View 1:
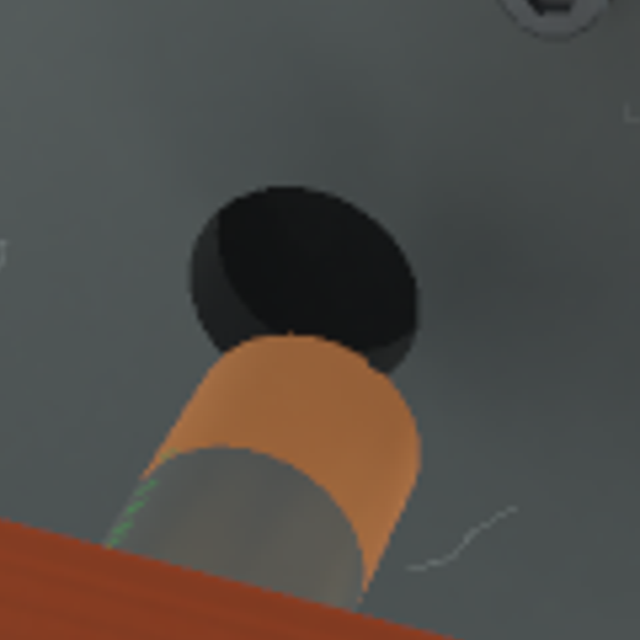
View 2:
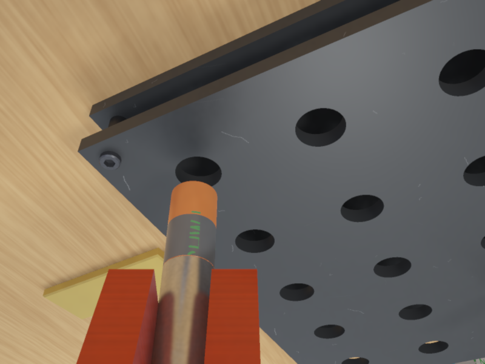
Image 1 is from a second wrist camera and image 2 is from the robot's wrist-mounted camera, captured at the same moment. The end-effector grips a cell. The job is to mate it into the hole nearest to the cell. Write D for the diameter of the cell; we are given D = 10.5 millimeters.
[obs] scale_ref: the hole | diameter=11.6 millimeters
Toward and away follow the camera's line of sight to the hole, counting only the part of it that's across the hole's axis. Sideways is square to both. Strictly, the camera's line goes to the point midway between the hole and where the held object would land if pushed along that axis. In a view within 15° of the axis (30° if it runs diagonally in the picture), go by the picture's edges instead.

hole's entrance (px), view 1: (303, 294)
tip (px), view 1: (308, 432)
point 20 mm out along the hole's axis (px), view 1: (168, 521)
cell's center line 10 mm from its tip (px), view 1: (241, 557)
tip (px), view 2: (194, 195)
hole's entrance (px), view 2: (198, 173)
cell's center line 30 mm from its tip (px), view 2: (185, 314)
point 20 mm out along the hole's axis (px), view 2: (193, 238)
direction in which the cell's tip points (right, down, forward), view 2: [-0.01, -0.73, 0.68]
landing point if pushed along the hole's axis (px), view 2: (197, 163)
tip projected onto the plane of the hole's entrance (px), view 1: (368, 321)
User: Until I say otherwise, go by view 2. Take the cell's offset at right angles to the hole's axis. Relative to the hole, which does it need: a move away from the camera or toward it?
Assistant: away
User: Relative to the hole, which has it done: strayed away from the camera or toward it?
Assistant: toward
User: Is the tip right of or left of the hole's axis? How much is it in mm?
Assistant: left, 0.6 mm
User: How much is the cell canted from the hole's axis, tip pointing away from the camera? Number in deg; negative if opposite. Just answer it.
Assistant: 0
